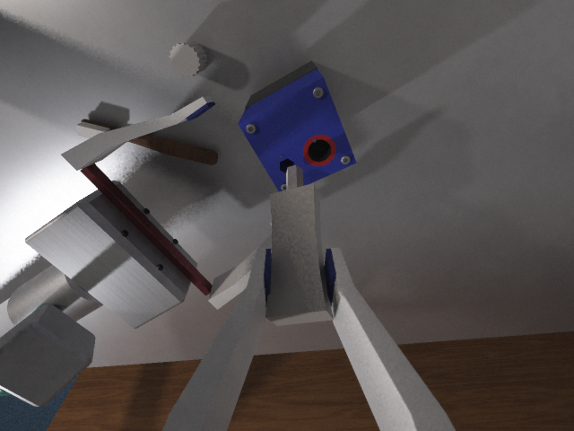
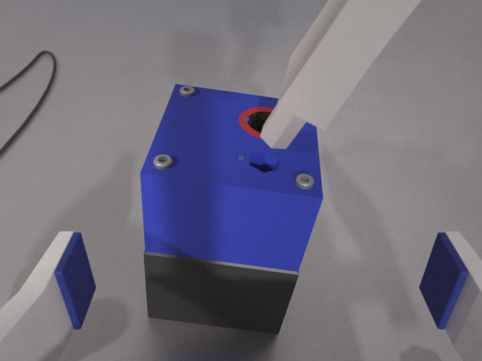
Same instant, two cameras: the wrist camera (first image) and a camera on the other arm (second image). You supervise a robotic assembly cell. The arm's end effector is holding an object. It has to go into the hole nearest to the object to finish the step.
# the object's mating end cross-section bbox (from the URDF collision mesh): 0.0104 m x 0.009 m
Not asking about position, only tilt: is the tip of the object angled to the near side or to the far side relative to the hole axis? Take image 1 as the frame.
near side

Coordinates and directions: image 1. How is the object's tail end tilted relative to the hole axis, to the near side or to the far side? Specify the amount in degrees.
18.9° to the far side

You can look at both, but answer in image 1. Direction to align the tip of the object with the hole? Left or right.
left

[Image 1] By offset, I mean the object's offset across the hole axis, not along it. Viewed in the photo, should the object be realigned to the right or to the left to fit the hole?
Left

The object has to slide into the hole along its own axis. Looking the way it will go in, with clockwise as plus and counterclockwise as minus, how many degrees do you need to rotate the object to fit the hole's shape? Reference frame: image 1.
-7.2°

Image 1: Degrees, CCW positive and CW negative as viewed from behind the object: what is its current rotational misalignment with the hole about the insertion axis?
-7.2°
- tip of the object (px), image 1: (294, 170)
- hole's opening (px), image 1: (287, 166)
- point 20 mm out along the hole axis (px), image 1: (287, 181)
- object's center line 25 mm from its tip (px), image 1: (295, 203)
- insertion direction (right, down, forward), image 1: [-0.01, -0.57, 0.82]
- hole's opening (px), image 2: (264, 161)
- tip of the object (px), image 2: (274, 137)
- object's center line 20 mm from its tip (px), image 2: (306, 91)
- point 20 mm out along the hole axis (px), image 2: (275, 107)
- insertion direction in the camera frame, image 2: [-0.11, 0.74, 0.67]
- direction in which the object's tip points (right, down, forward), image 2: [-0.38, 0.56, 0.73]
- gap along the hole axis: 6.8 mm
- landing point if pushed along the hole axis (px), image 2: (270, 154)
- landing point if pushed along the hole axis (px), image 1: (293, 166)
